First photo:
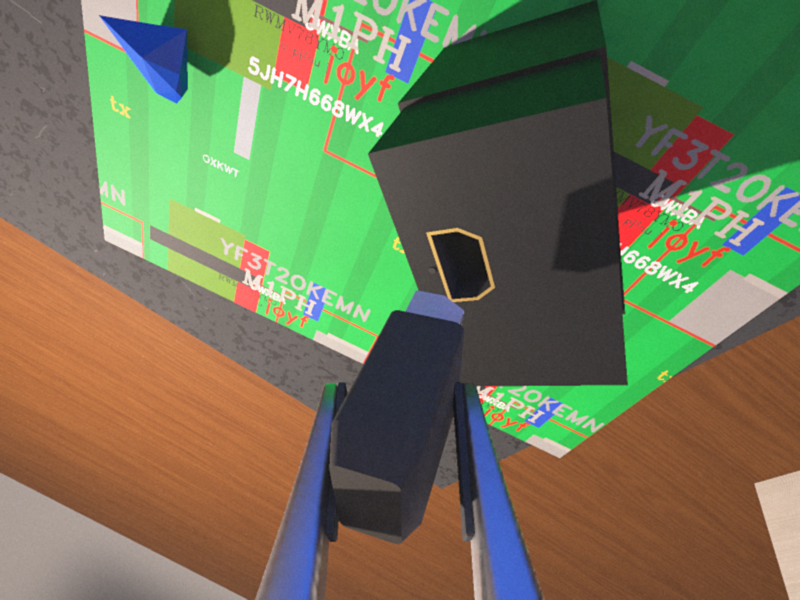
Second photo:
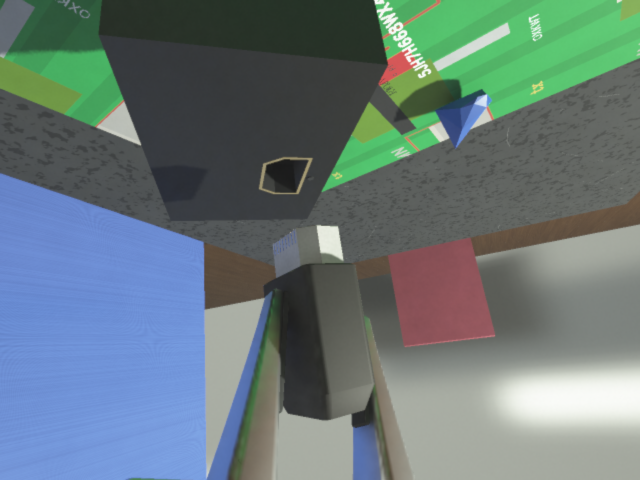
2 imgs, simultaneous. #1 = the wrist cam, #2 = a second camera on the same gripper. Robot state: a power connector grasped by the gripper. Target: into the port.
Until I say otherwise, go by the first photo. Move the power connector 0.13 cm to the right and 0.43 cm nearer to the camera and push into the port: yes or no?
No. Swing the power connector's tail end 3° to the right, pivoting on its tip. Turn it 18° anticlockwise, as seen from its tail end. Then make that move, and push it straight in.

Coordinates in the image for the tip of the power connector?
[438, 328]

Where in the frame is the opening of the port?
[463, 266]

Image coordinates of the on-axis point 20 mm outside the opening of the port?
[448, 313]

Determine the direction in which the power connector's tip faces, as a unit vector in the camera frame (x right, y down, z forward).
[0.32, -0.60, 0.73]

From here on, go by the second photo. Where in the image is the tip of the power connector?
[301, 236]

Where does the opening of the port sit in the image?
[283, 177]

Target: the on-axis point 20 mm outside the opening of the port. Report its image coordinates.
[288, 236]

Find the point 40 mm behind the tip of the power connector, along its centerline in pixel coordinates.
[320, 379]

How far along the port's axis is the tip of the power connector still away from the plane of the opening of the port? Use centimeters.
2.15 cm

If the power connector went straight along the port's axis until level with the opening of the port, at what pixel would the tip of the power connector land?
[294, 172]

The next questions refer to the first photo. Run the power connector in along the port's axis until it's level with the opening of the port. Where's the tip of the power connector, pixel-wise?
[454, 276]
